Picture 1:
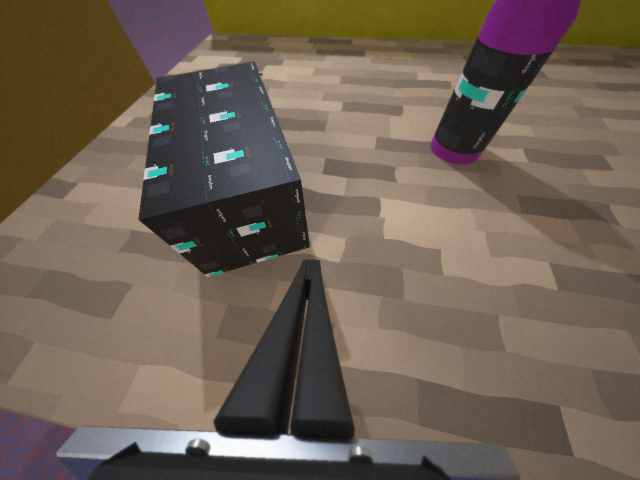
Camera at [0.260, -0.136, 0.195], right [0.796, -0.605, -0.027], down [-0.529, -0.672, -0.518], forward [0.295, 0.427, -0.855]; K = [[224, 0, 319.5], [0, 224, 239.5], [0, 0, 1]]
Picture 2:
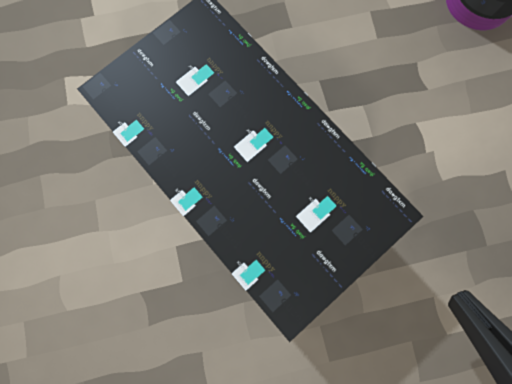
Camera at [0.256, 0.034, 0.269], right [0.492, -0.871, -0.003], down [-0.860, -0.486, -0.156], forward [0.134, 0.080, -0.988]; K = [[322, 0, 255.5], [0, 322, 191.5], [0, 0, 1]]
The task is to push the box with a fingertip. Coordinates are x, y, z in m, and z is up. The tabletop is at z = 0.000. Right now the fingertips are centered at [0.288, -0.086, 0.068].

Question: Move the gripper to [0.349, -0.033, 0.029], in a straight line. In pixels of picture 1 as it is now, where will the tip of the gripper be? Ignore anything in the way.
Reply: [333, 208]

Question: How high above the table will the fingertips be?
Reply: 0.029 m

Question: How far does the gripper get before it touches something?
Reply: All the way

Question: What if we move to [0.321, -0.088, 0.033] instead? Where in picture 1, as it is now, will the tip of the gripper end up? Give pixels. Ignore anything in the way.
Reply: [350, 265]

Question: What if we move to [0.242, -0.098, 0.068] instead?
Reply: [256, 335]

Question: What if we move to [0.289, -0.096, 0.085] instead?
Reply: [322, 267]

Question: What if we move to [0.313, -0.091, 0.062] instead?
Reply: [348, 255]
